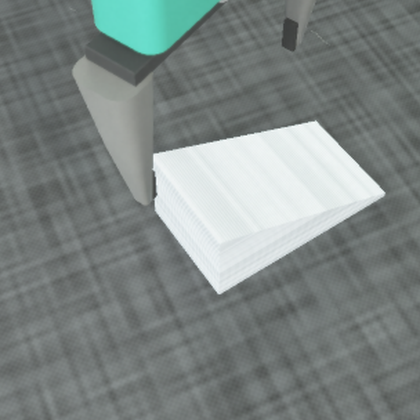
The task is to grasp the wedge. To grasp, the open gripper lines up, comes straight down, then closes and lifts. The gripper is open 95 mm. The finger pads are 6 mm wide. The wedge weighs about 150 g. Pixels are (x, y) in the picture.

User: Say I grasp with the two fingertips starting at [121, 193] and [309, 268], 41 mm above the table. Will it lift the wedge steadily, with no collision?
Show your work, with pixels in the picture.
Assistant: Way in: clear.
The fingers overlap it by 6 mm from their tips.
They only catch its edge, so the first finger pushes it aside.
Answer: No
